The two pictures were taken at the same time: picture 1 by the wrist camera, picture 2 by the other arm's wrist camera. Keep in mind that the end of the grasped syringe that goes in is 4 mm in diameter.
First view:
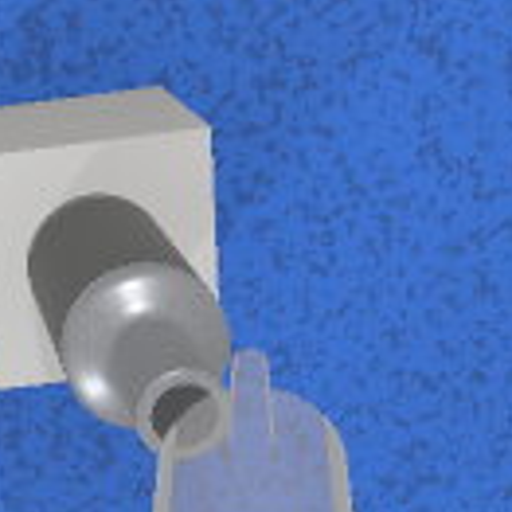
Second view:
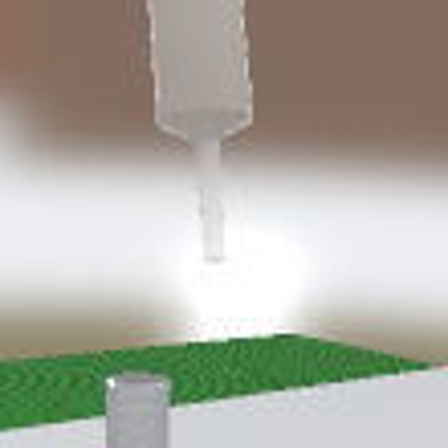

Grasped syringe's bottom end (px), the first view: x=249, y=363
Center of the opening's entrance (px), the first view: x=184, y=416
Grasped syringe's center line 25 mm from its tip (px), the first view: x=251, y=486
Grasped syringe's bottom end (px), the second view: x=214, y=260
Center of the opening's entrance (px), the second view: x=138, y=378
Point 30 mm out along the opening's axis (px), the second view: x=142, y=190
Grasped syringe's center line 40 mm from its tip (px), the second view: x=196, y=18
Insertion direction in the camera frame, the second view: [-0.01, 0.97, 0.24]
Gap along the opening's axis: 19.6 mm
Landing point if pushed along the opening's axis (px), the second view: x=210, y=385
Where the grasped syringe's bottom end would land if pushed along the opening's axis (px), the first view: x=207, y=308
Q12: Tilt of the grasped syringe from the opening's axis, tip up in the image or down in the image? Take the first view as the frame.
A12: Up
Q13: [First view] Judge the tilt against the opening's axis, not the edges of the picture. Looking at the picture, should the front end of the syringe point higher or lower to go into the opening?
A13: lower
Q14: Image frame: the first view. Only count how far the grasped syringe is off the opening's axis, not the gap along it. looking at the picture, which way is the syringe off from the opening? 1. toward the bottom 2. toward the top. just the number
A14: 2
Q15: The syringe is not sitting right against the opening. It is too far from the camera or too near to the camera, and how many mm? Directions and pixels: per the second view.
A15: Too near to the camera, by 3.0 mm.
